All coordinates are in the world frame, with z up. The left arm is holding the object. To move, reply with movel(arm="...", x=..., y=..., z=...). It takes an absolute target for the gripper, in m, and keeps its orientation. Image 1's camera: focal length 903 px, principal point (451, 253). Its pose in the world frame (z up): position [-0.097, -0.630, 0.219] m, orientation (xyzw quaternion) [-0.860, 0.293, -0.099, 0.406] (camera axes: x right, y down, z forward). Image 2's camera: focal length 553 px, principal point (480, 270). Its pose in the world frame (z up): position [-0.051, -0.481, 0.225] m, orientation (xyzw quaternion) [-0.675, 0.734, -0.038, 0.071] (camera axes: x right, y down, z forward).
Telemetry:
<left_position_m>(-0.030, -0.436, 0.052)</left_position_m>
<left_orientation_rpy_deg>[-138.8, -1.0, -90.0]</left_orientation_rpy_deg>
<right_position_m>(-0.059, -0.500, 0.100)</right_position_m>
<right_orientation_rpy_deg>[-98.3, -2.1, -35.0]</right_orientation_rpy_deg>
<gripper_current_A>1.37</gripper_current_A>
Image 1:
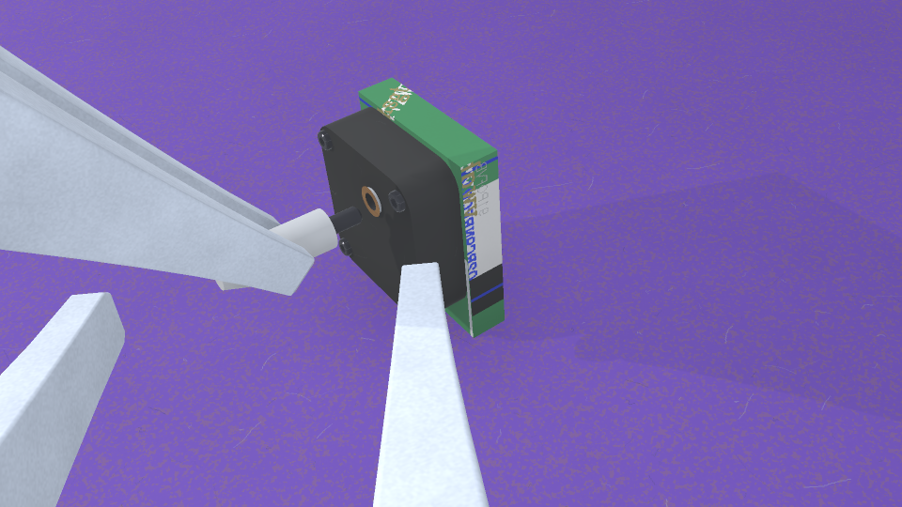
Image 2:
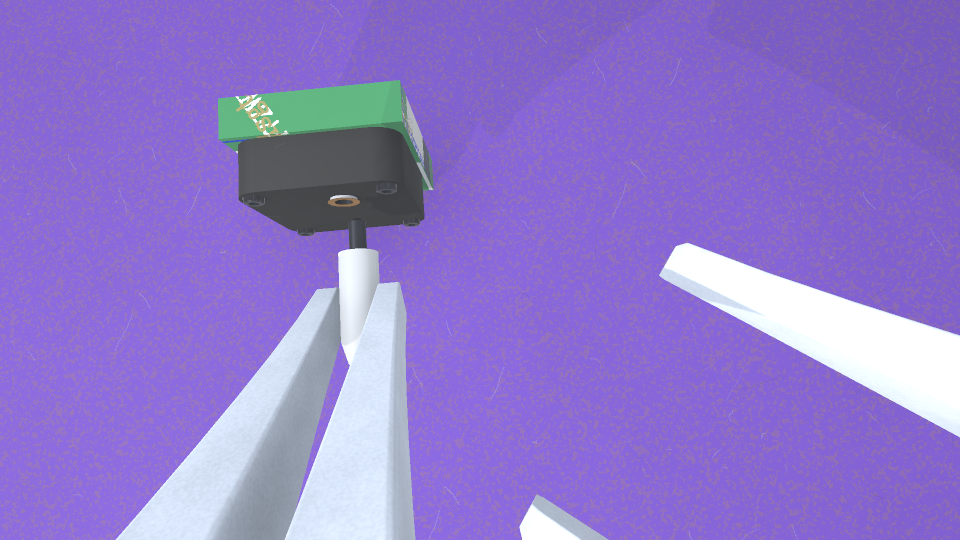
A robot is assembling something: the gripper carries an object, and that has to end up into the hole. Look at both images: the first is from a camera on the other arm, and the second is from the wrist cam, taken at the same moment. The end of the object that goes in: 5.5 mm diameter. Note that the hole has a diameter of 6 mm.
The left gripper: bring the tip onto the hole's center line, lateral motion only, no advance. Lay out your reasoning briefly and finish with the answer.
Now at (-0.030, -0.436, 0.052)
Move by (0.000, 0.004, -0.001)
x: -0.030 + 0.000 = -0.030
y: -0.436 + 0.004 = -0.432
z: 0.052 - 0.001 = 0.051
=> movel(arm="left", x=-0.030, y=-0.432, z=0.051)
